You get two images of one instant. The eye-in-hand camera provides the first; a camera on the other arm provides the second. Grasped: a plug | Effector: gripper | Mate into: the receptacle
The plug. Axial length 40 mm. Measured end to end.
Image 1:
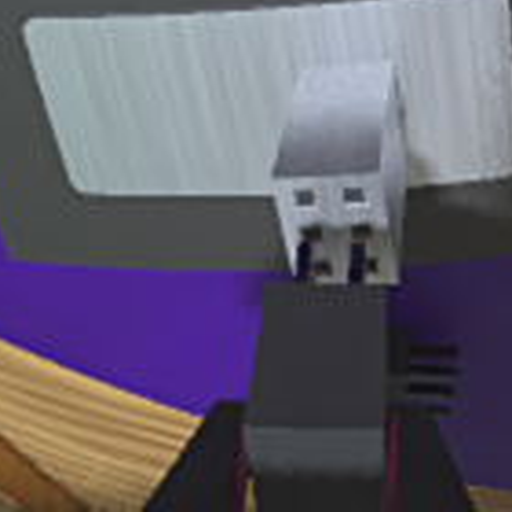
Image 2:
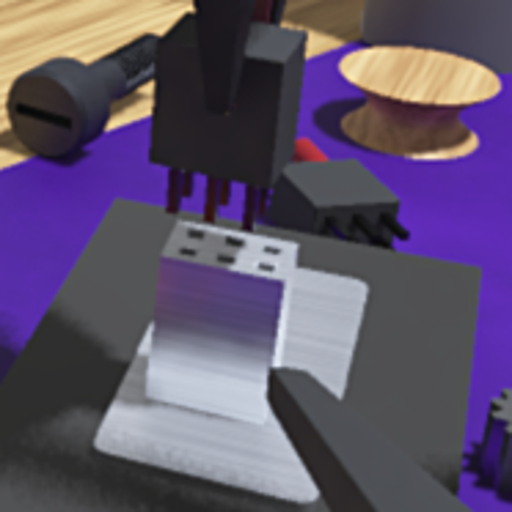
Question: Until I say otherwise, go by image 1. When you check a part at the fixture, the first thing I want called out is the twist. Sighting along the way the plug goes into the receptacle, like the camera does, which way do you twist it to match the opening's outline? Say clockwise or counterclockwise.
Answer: counterclockwise
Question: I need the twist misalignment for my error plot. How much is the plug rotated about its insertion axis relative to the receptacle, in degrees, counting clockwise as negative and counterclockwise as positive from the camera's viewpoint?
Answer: -7°
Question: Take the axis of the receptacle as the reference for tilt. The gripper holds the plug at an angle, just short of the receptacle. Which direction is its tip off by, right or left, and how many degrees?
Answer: Left, 3 degrees
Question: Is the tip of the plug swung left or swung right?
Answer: It's swung left.
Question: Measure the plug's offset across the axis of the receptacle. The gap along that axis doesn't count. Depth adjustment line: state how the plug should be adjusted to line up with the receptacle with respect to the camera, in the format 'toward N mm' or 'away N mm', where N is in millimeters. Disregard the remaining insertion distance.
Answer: toward 3.6 mm
